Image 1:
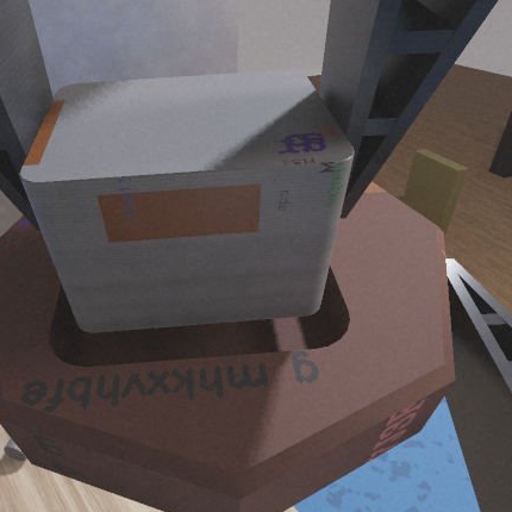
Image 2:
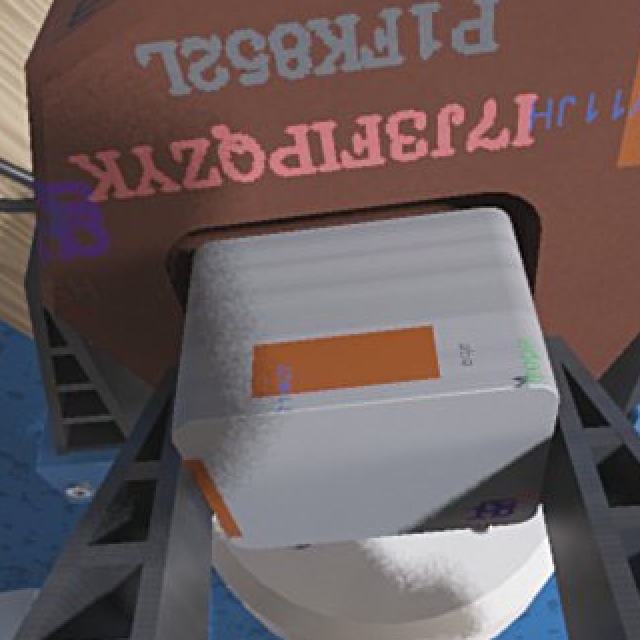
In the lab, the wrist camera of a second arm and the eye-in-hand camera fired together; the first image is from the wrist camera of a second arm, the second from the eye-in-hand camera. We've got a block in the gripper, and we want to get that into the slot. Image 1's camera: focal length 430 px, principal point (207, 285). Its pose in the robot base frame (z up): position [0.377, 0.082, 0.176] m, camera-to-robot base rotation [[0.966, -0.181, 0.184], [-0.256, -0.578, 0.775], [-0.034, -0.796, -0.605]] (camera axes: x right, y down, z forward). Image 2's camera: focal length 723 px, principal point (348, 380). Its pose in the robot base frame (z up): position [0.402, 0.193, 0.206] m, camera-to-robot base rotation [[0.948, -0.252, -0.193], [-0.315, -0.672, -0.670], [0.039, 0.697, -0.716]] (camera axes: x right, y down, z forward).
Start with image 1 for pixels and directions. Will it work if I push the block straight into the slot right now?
Yes. It's lined up and straight, so push it straight in.
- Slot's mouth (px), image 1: (196, 269)
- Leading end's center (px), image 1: (195, 261)
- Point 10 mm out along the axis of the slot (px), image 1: (192, 219)
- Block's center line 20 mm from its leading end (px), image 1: (187, 146)
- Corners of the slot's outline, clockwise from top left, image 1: (77, 216), (303, 200), (362, 345), (40, 370)
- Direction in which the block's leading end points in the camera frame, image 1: [0.04, 0.71, 0.71]
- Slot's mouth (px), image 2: (361, 318)
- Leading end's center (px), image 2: (360, 309)
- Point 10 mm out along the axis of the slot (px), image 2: (366, 381)
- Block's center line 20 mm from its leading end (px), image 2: (370, 446)
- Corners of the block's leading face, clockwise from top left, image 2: (187, 244), (511, 203), (500, 361), (244, 389)
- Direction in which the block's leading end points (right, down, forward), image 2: [-0.04, -0.79, 0.61]
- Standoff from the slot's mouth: 0.2 mm
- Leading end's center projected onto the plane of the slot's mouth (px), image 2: (360, 308)
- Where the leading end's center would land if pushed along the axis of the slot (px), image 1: (195, 262)
